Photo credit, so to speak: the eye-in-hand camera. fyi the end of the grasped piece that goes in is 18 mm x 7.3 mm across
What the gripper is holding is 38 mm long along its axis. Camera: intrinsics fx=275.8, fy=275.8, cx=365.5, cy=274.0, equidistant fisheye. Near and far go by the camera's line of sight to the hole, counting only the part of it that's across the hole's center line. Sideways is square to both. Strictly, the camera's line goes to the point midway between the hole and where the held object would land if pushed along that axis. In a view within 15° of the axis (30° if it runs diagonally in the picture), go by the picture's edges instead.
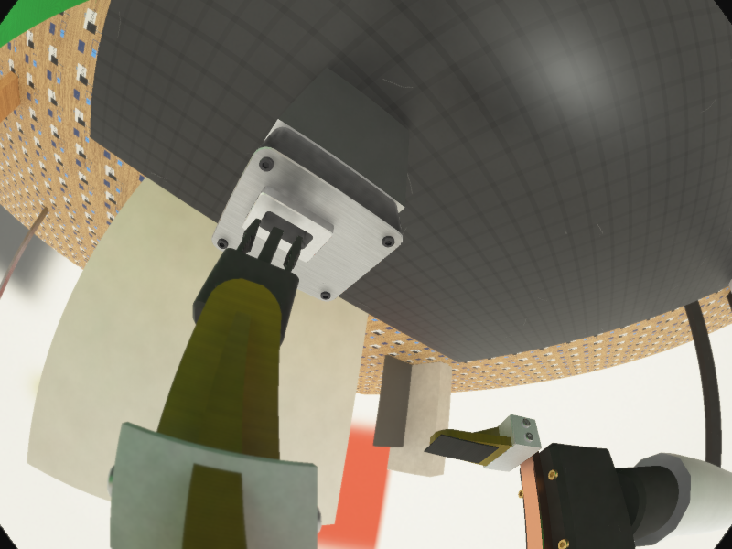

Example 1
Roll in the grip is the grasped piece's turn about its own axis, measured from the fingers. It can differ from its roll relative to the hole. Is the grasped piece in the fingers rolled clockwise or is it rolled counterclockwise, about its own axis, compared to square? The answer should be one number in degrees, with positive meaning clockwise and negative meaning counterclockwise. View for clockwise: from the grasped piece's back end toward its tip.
-1
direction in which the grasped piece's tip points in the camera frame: [0.02, -0.67, 0.75]
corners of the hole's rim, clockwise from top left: (267, 209), (314, 236), (302, 250), (257, 225)
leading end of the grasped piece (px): (276, 236)
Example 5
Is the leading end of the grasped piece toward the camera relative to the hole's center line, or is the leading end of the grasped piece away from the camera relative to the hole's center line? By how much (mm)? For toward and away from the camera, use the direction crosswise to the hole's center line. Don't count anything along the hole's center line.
toward, 3.5 mm
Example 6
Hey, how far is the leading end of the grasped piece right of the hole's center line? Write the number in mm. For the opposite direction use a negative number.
-2.6
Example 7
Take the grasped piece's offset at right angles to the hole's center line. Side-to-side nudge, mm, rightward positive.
2.6 mm
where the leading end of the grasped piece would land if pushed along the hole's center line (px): (281, 221)
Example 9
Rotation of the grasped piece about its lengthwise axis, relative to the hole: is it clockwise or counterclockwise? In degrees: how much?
counterclockwise, 12 deg
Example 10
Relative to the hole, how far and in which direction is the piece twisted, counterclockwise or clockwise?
It's twisted 12° counterclockwise.
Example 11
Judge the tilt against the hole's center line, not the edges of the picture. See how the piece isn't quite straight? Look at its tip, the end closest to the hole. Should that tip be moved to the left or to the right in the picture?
Left
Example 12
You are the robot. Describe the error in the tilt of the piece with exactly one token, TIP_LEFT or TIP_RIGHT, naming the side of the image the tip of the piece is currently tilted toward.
TIP_RIGHT
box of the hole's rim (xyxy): [257, 209, 314, 250]
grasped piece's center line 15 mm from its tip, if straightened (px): (264, 270)
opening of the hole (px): (285, 231)
